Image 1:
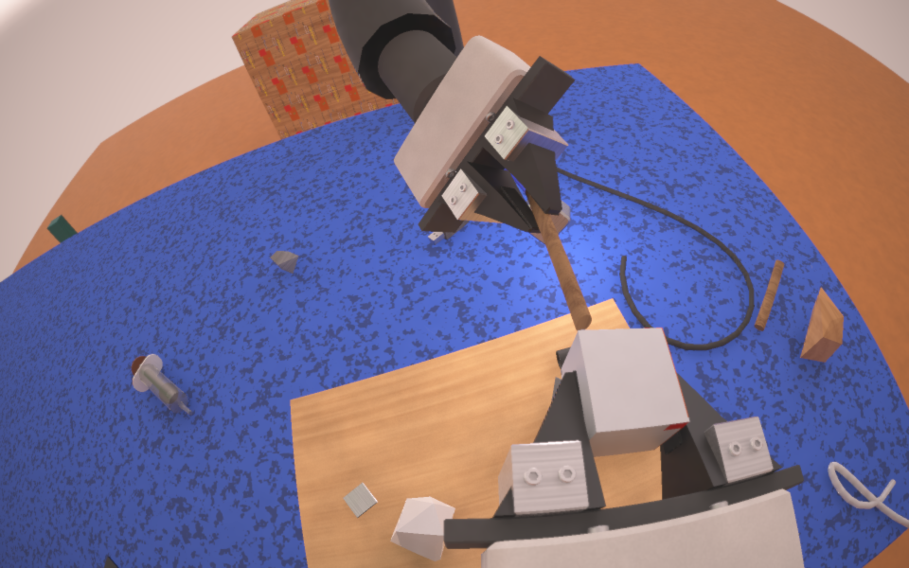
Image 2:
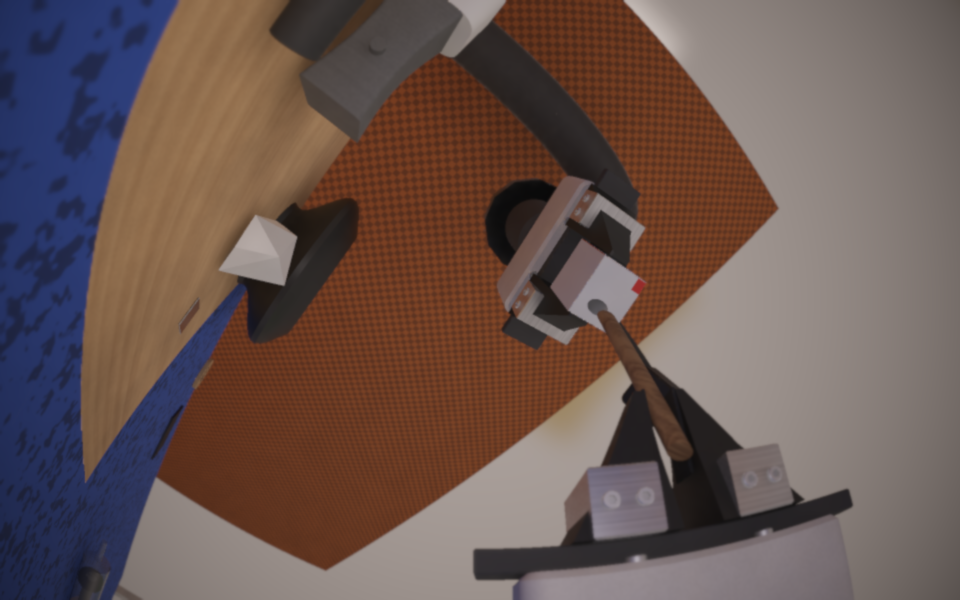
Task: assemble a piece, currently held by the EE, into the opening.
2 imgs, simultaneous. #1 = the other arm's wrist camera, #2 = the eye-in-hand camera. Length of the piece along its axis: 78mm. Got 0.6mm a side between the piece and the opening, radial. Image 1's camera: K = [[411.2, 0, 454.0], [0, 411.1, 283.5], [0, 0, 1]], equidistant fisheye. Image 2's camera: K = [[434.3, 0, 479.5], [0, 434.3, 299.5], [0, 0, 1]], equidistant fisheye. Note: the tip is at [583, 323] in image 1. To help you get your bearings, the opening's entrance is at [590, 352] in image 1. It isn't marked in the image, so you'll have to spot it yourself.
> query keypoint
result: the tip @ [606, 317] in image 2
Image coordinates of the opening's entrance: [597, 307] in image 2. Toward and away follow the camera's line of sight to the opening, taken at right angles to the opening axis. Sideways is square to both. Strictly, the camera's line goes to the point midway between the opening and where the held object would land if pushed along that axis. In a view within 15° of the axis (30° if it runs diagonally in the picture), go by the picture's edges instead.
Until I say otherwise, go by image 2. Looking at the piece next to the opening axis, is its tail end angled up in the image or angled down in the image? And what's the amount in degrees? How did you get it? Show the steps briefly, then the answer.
Tip at [606, 317]
50 mm back along its center line: [647, 389]
If it were straight, that would be at [662, 380]
The difference has a component of 8.8 px down in the image
At about 2.87 px/mm, that's 8.8 / 2.87 = 3.1 mm
Its tail end leans asin(3.1 / 50) = 4° that way, so its tip points up in the image
Answer: 4° down

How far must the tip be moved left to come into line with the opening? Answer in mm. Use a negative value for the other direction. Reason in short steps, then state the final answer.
Tip at [606, 317], opening at [597, 307]
Gap along the axis ≈ 11.6 mm
Pushed straight in, it lands at [597, 307]
Its miss has a component of 0.6 px left
Scale that way ≈ 2.18 px/mm
Offset = 0.6 / 2.18 = 0.3 mm
Answer: -0.3

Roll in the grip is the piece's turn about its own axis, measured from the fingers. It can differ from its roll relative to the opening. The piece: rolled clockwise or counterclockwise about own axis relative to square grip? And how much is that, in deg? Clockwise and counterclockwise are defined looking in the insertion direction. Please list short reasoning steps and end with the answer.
Across its tip, its midline runs from [602, 323] to [610, 312]
Square in the fingers, that would run from [605, 323] to [607, 311]
So it's rolled about 32° clockwise
Answer: 32° clockwise

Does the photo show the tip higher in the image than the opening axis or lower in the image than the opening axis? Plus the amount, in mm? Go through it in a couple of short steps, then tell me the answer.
Tip at [606, 317], opening at [597, 307]
Gap along the axis ≈ 11.6 mm
Pushed straight in, it lands at [597, 307]
Its miss has a component of 0.1 px up in the image
Scale that way ≈ 2.21 px/mm
Offset = 0.1 / 2.21 = 0.0 mm
Answer: 0.0 mm

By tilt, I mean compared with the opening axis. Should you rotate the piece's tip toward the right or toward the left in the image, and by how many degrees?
Toward the left, 5°

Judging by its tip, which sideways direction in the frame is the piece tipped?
Right

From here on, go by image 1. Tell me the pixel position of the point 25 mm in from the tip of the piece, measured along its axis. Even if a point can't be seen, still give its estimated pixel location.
[563, 270]

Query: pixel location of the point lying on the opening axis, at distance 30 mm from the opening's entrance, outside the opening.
[574, 281]

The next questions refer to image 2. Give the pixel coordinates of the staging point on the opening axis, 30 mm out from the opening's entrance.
[624, 337]

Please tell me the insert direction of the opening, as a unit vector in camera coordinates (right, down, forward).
[-0.09, -0.34, 0.93]

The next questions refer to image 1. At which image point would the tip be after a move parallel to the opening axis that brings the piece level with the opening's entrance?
[589, 353]

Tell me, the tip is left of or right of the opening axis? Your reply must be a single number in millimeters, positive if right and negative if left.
-0.2

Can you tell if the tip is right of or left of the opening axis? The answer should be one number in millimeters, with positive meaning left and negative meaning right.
0.2
